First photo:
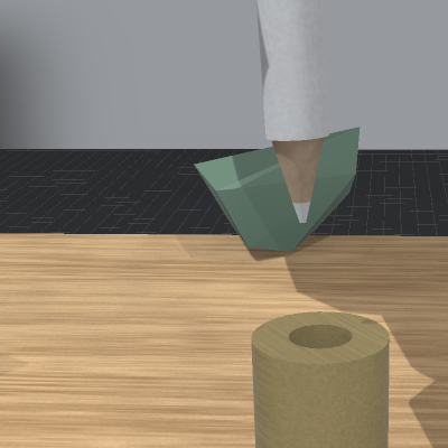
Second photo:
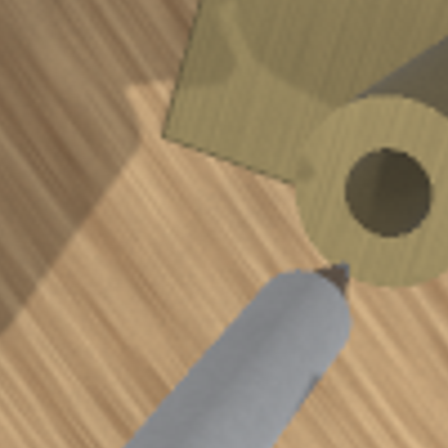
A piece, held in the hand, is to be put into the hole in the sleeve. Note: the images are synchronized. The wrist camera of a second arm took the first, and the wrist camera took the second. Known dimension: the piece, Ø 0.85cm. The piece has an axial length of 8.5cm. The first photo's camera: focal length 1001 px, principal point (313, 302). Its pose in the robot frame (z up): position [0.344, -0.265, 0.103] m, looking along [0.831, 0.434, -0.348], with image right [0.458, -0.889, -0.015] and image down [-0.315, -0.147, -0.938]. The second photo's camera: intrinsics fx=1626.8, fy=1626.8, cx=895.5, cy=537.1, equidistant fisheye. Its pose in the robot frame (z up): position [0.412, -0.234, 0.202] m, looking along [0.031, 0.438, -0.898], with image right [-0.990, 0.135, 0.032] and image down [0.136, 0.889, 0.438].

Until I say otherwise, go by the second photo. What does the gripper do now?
Tilt the piece's back end 4° toward the top of the picture, pivoting on its leading end. Shift the piece 2.7 mm toward the top of the picture. Then slide it straight in.
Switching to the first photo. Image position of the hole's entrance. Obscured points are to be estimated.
(320, 336)
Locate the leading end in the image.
(302, 222)
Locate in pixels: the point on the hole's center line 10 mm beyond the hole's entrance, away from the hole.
(319, 269)
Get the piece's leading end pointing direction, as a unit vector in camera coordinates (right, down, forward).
[0.06, 0.96, 0.28]
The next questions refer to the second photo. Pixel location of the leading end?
(344, 266)
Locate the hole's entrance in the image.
(388, 193)
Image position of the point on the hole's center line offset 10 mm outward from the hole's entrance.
(360, 219)
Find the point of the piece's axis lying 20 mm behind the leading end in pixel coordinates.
(271, 357)
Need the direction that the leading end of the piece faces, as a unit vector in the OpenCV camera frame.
[0.00, -0.50, 0.86]
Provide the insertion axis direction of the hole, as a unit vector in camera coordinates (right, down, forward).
[-0.03, -0.44, 0.90]
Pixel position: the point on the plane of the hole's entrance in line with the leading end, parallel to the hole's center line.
(391, 219)
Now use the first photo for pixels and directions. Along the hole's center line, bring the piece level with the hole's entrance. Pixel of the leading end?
(305, 332)
